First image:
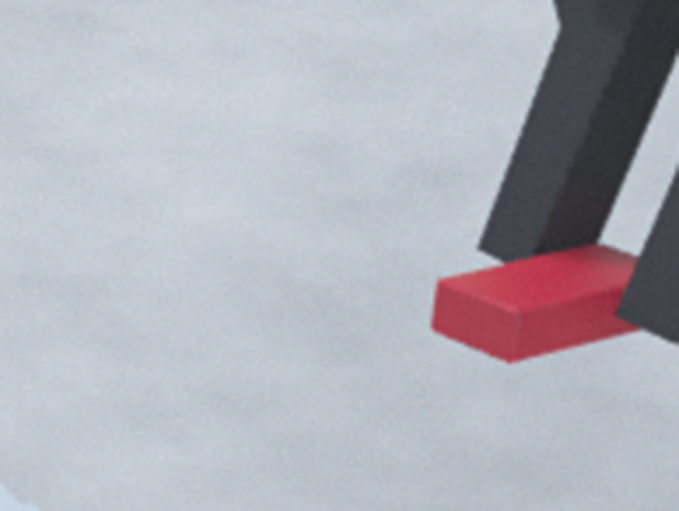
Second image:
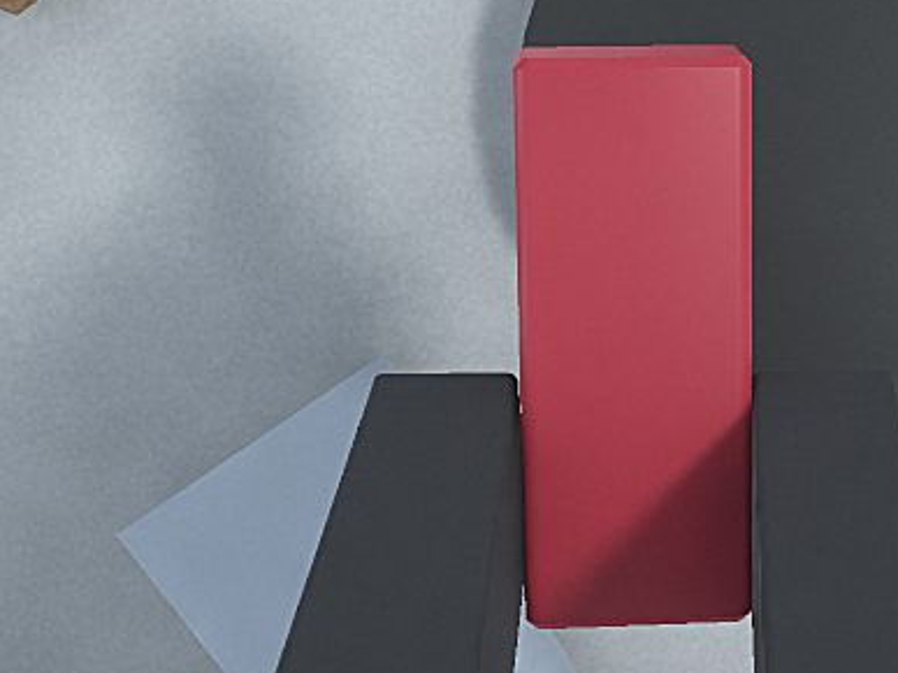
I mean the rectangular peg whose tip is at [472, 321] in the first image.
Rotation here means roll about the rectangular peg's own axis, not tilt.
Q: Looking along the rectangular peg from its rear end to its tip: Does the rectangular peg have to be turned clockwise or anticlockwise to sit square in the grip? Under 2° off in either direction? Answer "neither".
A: Anticlockwise
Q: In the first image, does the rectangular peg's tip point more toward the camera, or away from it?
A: Toward
